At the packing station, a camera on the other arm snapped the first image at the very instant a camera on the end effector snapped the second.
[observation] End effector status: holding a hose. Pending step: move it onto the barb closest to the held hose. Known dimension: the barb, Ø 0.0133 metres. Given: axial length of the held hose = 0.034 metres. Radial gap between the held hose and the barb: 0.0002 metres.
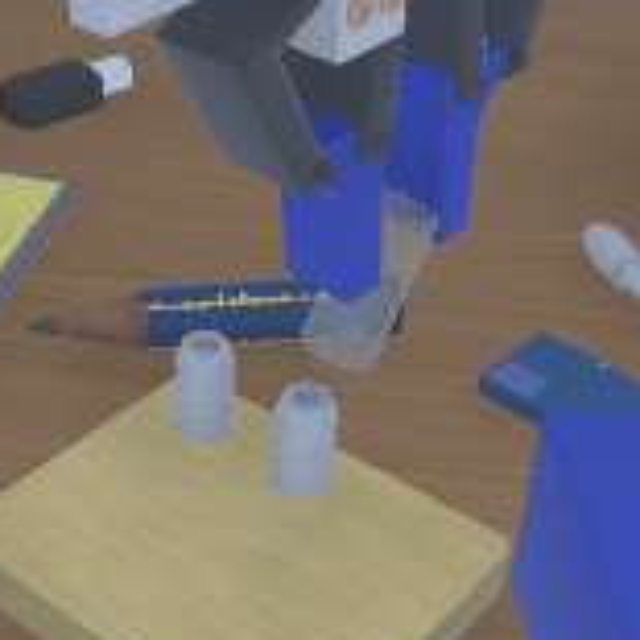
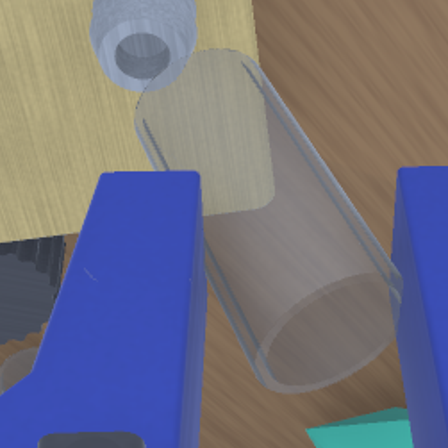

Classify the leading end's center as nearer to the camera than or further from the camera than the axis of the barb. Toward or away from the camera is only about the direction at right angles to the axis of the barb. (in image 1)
further

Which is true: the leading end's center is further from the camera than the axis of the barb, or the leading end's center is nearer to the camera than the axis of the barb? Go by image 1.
further
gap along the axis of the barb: 9.1 mm
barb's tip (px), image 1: x=307, y=397
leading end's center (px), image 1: x=336, y=350
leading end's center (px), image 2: x=200, y=104
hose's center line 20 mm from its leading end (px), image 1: x=374, y=265
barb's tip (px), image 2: x=142, y=56
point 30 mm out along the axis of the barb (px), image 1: x=318, y=274
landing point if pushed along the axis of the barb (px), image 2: x=198, y=61

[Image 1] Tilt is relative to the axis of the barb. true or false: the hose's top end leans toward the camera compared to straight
false

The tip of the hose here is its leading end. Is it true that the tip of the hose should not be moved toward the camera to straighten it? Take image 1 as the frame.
Yes
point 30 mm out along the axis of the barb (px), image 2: x=135, y=224
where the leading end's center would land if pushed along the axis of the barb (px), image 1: x=333, y=386

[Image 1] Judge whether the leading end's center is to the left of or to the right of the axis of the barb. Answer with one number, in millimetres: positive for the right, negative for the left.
5.0

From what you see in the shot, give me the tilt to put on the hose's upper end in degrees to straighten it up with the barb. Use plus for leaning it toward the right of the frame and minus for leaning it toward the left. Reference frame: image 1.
-17°

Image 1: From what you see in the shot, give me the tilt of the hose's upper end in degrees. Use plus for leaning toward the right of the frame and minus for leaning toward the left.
17°
